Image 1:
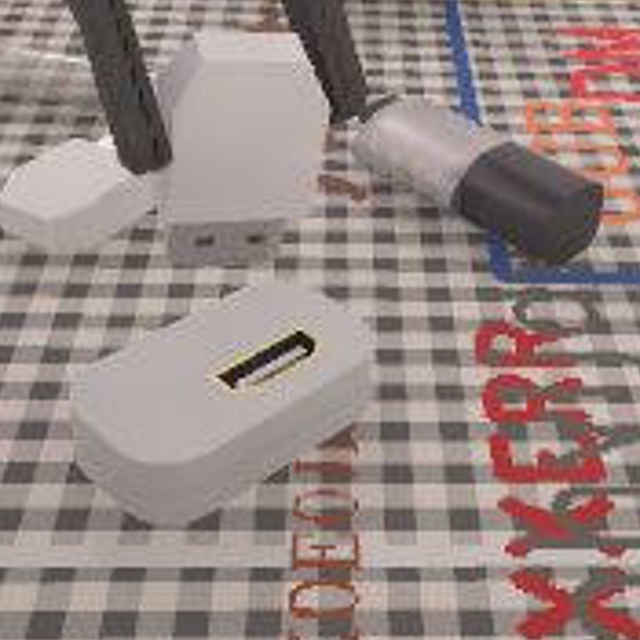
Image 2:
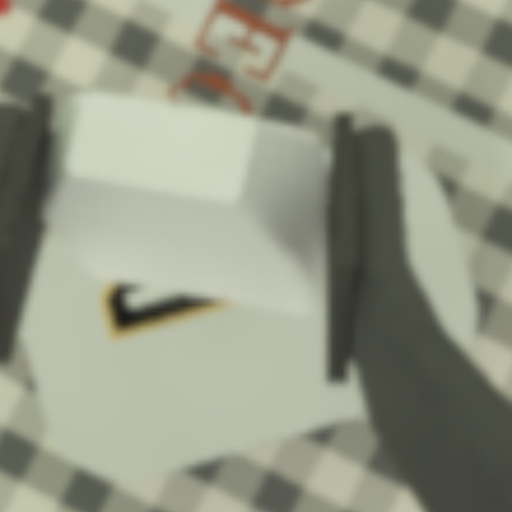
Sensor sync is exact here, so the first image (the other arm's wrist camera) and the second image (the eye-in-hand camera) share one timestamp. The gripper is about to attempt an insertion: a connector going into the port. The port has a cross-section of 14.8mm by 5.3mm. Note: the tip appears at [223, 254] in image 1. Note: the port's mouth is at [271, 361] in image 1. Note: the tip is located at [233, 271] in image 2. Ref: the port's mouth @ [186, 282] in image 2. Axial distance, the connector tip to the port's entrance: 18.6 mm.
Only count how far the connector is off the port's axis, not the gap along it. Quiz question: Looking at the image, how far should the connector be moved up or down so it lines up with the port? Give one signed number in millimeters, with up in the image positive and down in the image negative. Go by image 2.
+0.7 mm
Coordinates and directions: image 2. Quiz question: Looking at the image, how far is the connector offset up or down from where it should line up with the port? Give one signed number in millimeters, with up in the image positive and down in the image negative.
-0.7 mm
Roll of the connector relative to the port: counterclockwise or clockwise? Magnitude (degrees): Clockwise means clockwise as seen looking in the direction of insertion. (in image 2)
28° clockwise
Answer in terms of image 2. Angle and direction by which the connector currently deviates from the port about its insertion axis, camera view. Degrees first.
28° clockwise
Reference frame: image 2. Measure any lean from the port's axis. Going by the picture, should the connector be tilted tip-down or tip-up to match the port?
tip-up
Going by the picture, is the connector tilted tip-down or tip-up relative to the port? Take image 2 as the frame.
tip-down
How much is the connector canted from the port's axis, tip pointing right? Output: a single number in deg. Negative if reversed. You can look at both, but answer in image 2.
4
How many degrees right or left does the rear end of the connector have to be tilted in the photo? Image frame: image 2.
4° right.
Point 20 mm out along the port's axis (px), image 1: [269, 235]
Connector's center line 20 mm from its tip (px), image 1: [240, 123]
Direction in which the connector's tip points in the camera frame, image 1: [-0.19, 0.76, 0.62]
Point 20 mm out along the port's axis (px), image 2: [156, 261]
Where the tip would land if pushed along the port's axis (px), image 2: [252, 290]
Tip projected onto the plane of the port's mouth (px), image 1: [227, 371]
